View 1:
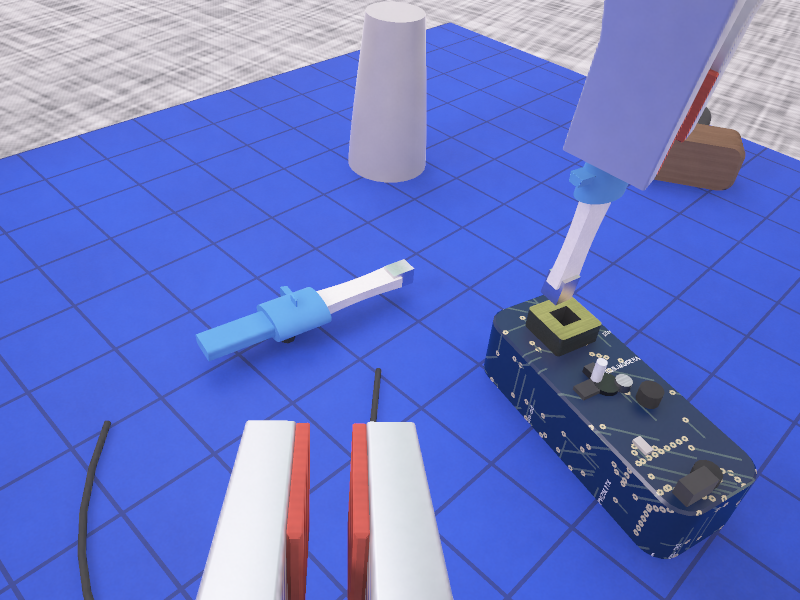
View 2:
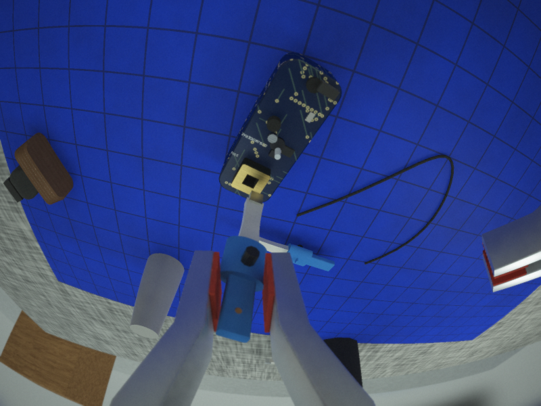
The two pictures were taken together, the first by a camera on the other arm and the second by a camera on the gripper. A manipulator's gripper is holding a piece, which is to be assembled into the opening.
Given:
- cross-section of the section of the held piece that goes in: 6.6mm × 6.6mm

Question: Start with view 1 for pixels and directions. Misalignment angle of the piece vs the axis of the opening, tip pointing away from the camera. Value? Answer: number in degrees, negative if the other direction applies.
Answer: 1
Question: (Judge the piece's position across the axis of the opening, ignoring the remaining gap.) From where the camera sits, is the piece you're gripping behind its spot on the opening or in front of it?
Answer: In front
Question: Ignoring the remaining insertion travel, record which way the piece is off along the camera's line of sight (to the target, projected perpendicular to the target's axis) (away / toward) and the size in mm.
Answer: Toward, 2 mm
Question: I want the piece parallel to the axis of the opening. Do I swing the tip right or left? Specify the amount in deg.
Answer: 6° right
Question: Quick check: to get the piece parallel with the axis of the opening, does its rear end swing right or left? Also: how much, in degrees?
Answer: 6° left
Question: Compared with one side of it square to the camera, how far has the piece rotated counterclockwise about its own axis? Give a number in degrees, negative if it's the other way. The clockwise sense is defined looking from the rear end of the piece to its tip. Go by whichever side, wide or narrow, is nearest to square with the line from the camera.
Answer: -31
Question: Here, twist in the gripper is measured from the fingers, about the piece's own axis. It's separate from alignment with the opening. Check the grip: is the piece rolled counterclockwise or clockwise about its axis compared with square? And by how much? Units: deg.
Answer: 19° clockwise
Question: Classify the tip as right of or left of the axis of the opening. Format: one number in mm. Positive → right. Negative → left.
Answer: -4
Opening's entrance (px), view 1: [565, 315]
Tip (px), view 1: [555, 295]
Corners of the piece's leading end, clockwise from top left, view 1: [540, 292], [555, 285], [570, 299], [555, 306]
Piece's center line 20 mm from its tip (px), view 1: [577, 243]
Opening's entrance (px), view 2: [250, 181]
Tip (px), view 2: [255, 197]
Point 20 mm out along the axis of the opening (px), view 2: [246, 205]
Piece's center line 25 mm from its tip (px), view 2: [250, 227]
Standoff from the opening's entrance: 8 mm
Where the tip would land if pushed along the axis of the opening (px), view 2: [256, 187]
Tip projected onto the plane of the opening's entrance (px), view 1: [549, 316]
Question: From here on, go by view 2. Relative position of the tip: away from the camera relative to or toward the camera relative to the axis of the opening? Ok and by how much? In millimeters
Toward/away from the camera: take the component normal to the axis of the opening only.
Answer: 3 mm away
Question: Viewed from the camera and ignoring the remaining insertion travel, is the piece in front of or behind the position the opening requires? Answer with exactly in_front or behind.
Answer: behind
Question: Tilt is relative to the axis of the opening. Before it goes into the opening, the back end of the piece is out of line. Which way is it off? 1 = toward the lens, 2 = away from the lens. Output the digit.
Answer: 1
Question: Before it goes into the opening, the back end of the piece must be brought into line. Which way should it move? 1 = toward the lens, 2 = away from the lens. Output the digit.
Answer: 2
